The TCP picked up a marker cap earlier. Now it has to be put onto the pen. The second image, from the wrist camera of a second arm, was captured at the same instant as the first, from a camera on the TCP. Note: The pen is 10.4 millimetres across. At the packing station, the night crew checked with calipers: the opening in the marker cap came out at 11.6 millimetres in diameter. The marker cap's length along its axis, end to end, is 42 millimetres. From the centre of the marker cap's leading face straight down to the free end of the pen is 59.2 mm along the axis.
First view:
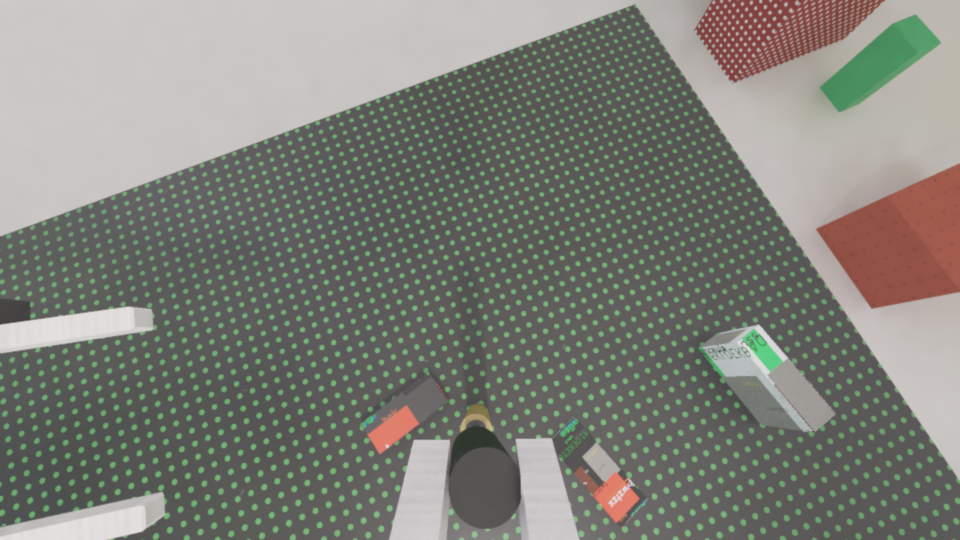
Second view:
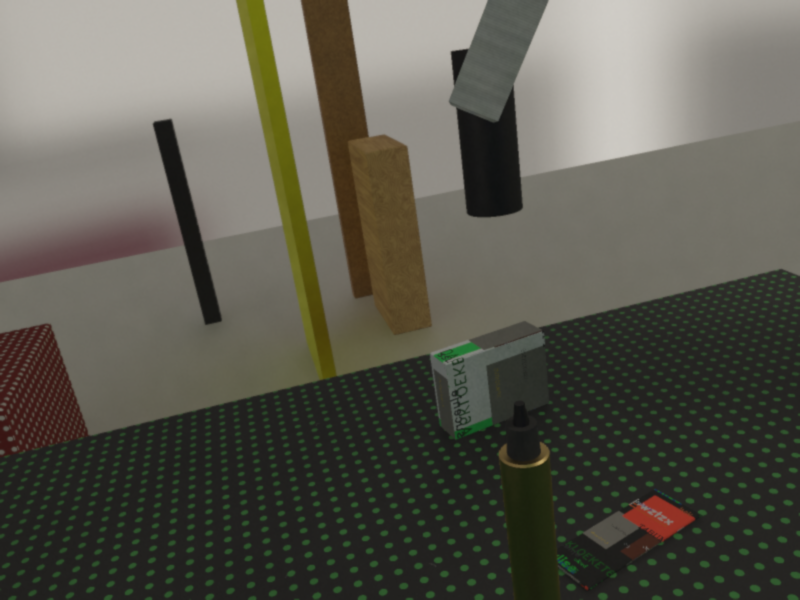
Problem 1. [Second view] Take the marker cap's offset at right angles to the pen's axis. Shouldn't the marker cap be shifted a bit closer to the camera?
Yes
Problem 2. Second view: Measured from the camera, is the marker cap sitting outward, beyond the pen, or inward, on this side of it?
Outward
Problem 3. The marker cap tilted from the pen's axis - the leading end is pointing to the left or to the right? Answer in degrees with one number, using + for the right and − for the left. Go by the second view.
0
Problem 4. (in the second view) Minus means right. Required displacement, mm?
-1.8 mm
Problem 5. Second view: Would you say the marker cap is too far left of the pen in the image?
Yes
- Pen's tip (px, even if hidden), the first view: [475, 435]
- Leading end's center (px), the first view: [476, 452]
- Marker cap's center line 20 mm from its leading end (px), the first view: [479, 465]
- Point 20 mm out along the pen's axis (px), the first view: [474, 441]
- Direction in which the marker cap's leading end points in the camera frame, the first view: [-0.05, 0.26, 0.96]
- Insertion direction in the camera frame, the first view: [0.00, 0.27, 0.96]
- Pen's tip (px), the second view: [519, 403]
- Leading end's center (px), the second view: [494, 211]
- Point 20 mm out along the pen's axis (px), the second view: [513, 342]
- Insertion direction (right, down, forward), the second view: [0.14, 0.92, 0.37]
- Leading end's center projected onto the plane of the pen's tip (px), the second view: [512, 401]
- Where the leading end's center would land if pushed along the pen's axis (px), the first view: [478, 430]
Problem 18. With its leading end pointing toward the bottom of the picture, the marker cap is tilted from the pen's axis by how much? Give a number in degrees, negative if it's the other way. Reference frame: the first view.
0
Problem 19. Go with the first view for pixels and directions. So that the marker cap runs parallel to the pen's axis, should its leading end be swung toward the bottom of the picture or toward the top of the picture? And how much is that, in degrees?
0°
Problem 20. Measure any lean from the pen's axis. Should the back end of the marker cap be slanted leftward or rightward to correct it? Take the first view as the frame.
It should be slanted leftward.
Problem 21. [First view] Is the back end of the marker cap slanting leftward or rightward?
It slants rightward.
